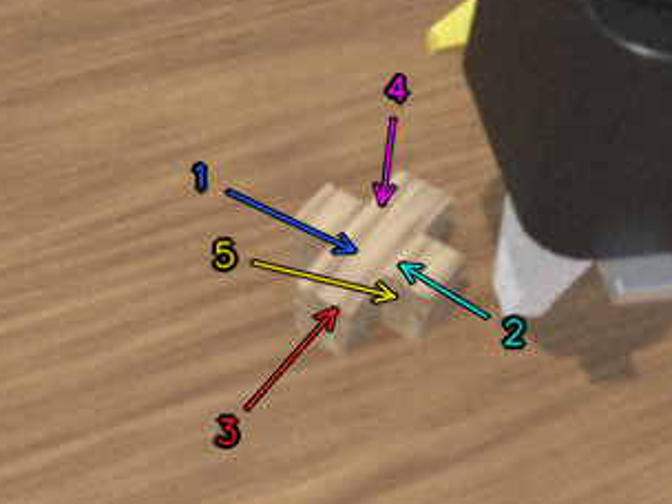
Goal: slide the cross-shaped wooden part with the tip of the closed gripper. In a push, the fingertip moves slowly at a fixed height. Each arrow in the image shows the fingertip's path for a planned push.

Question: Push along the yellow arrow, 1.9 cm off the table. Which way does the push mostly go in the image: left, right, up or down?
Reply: right

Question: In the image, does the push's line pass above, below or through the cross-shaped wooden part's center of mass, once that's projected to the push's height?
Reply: Below it

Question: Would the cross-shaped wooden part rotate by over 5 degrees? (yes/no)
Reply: yes
